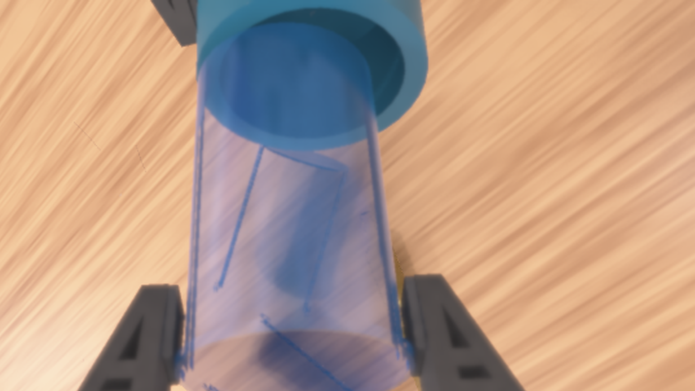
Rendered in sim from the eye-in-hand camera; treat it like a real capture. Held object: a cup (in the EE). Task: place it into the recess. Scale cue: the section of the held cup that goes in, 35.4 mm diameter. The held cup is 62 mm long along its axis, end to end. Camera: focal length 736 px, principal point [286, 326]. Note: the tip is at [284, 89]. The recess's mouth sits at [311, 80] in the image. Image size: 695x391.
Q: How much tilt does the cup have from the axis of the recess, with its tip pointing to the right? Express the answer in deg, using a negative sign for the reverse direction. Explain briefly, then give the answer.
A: Tip at [284, 89]
50 mm back along its center line: [292, 311]
If it were straight, that would be at [292, 311]
The difference has a component of 0.0 px to the right
At about 5.6 px/mm, that's 0.0 / 5.6 = 0.0 mm
Its tail end leans asin(0.0 / 50) = 0° that way
Final answer: 0
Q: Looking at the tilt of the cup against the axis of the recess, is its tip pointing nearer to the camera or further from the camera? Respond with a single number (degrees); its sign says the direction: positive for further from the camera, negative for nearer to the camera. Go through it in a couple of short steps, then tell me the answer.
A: Tip at [284, 89]
50 mm back along its center line: [292, 311]
If it were straight, that would be at [292, 311]
The difference has a component of 0.0 px nearer to the camera
At about 2.31 px/mm, that's 0.0 / 2.31 = 0.0 mm
Its tail end leans asin(0.0 / 50) = 0° that way
Final answer: 0
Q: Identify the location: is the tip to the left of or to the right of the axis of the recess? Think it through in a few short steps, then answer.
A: Tip at [284, 89], recess at [311, 80]
Gap along the axis ≈ 1.8 mm
Pushed straight in, it lands at [284, 82]
Its miss has a component of 27.8 px to the left
Scale that way ≈ 4.86 px/mm
Offset = 27.8 / 4.86 = 5.7 mm
Final answer: left
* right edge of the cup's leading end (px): [370, 84]
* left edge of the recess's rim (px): [219, 85]
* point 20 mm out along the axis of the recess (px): [316, 161]
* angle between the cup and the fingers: 16 degrees
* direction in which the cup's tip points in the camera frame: [-0.03, -0.92, 0.39]
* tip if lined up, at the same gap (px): [312, 87]
